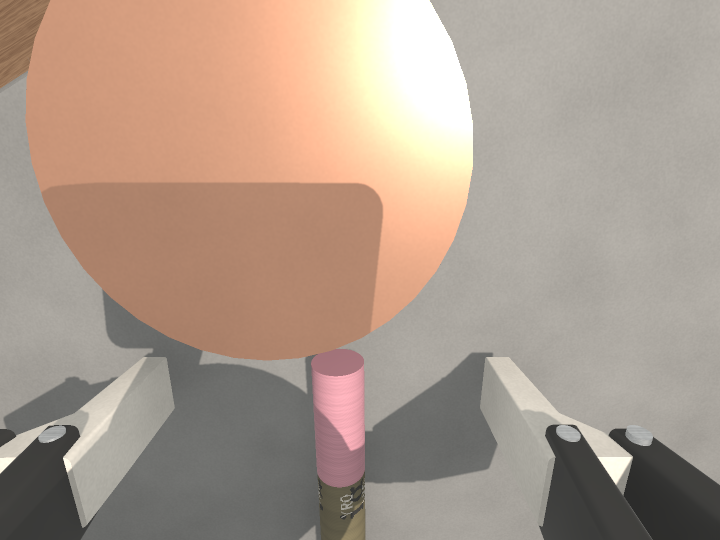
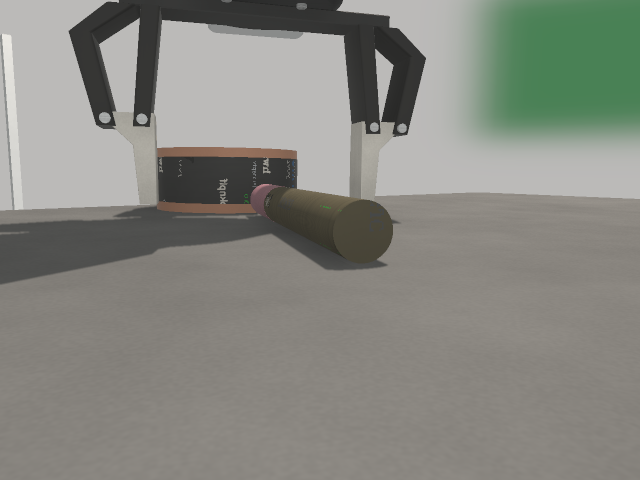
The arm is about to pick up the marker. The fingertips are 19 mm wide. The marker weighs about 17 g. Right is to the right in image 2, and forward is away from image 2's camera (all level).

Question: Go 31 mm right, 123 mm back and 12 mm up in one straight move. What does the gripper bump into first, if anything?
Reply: Nothing
